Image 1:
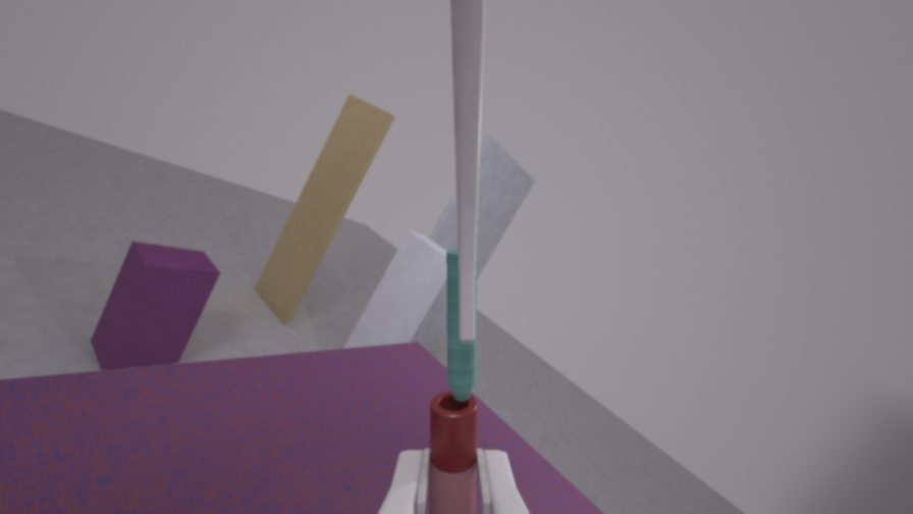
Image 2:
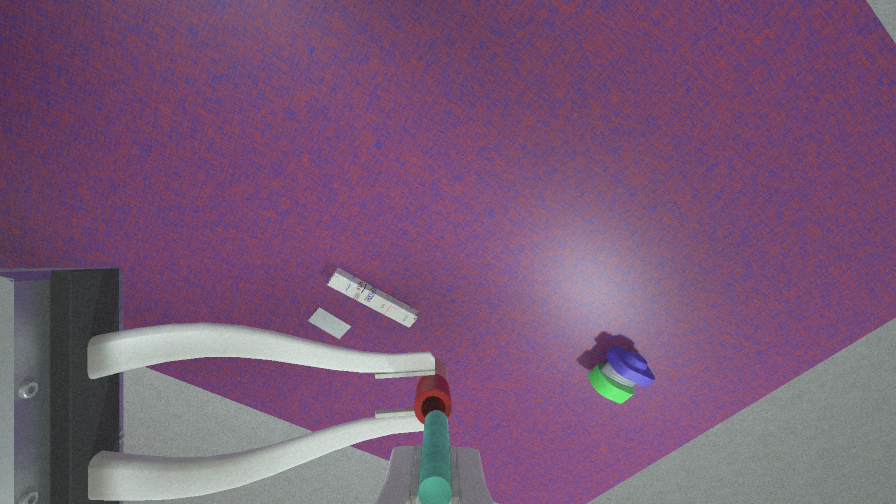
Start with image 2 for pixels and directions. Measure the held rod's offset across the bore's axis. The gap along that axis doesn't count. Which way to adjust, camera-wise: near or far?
Near.
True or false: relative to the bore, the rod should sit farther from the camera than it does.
False
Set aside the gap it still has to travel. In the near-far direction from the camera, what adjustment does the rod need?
Move it nearer the camera.
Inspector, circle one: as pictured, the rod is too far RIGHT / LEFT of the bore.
Right
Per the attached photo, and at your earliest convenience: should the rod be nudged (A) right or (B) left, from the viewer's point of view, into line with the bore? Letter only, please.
B
